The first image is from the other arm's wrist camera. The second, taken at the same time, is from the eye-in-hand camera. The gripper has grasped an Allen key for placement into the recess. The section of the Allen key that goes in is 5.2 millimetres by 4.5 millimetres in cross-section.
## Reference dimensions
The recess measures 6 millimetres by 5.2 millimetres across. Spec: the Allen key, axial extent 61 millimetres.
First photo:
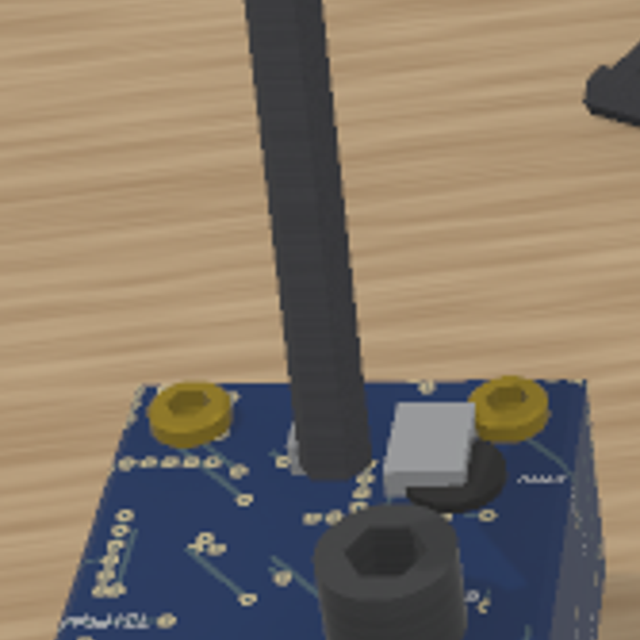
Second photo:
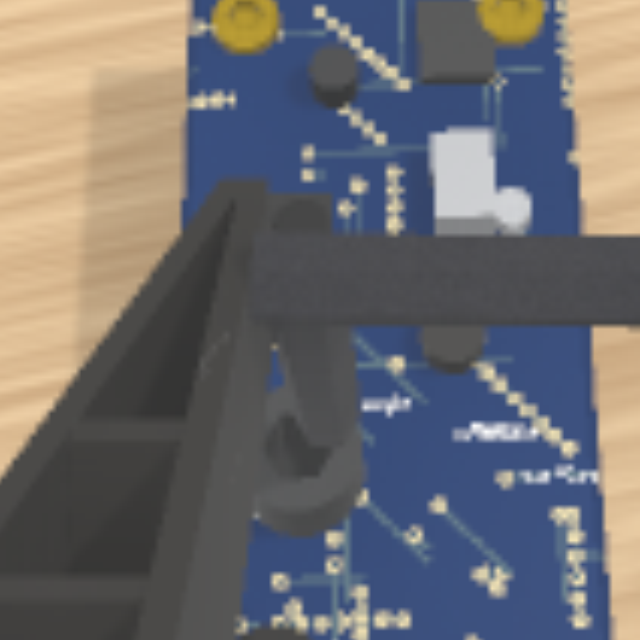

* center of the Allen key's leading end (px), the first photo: [336, 467]
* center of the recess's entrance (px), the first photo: [385, 550]
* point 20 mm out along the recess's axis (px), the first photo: [352, 326]
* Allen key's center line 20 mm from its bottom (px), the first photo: [306, 204]
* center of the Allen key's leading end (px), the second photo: [327, 416]
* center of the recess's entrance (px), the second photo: [299, 445]
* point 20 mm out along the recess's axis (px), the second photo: [285, 357]
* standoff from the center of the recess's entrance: 7.5 mm
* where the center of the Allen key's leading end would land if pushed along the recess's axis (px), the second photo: [331, 447]
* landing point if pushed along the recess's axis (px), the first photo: [349, 549]

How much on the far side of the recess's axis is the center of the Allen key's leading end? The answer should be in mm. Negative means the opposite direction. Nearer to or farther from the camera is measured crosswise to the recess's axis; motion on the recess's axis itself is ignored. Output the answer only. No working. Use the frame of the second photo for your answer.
-0.6

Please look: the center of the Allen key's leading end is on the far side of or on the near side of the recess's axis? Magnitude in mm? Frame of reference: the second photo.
0.6 mm to the near side

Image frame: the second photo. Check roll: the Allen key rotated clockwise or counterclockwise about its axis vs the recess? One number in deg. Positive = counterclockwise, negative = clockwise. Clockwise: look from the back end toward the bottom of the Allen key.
-2

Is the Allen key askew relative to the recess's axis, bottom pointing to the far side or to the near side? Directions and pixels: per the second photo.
far side

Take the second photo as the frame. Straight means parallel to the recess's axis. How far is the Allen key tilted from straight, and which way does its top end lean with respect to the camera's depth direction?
11 degrees, top end toward the camera
